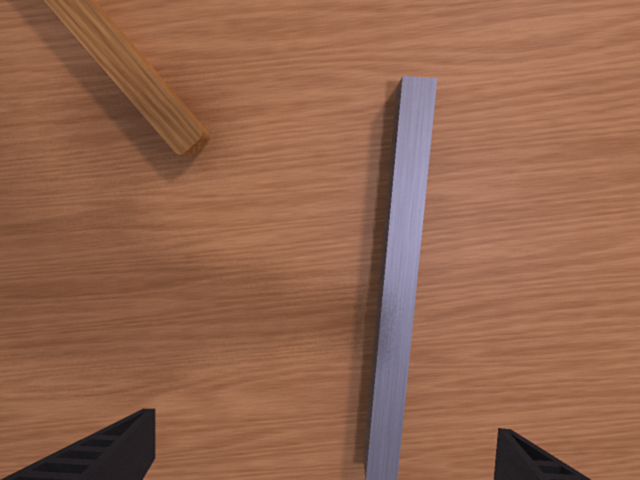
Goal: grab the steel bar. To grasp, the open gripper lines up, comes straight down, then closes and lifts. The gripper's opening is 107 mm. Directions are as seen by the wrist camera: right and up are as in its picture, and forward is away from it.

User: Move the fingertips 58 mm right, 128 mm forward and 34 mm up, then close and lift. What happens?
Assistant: It's held firmly, and lifts cleanly.

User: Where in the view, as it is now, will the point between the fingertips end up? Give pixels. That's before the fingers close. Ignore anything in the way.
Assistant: [420, 290]

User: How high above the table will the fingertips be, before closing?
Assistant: 13 mm

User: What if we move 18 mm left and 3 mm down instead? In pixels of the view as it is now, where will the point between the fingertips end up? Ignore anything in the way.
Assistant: [265, 453]

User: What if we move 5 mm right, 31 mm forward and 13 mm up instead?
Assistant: [335, 371]

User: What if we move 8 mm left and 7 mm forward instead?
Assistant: [300, 433]

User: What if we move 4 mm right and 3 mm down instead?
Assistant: [336, 452]
